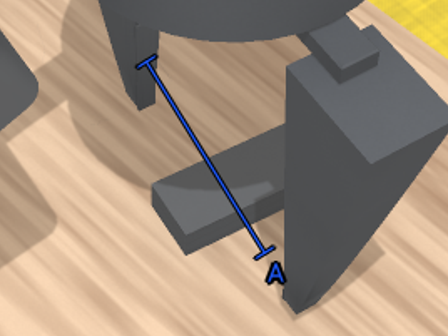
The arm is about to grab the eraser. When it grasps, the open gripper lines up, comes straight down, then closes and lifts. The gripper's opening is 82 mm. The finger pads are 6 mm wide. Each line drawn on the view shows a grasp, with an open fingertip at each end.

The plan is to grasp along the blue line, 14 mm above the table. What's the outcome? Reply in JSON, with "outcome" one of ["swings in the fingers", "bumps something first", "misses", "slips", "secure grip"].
{"outcome": "misses"}
